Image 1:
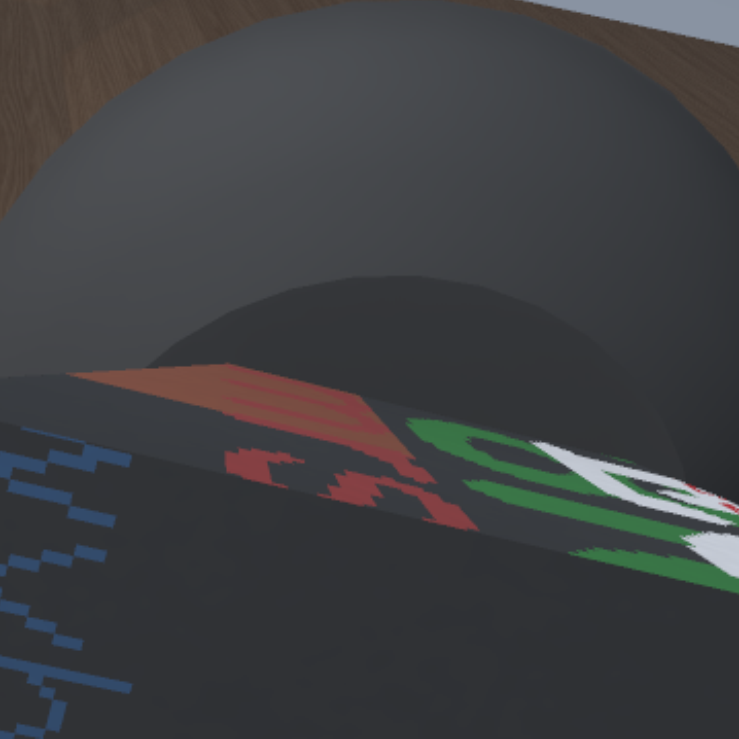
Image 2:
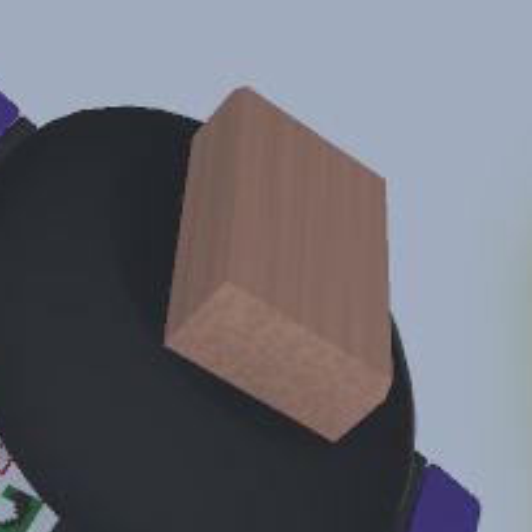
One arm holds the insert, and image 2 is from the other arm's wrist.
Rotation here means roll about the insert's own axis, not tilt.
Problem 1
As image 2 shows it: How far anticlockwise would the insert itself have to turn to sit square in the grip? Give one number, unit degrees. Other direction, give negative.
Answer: -16.2
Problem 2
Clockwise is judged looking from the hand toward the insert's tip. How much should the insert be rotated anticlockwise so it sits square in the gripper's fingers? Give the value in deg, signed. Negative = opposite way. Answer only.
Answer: 16.2
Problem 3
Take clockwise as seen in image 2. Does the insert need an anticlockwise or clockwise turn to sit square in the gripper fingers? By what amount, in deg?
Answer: 16.2° clockwise
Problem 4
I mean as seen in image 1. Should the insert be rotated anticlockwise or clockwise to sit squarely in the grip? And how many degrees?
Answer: 16.2° anticlockwise
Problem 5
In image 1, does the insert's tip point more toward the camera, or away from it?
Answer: Away
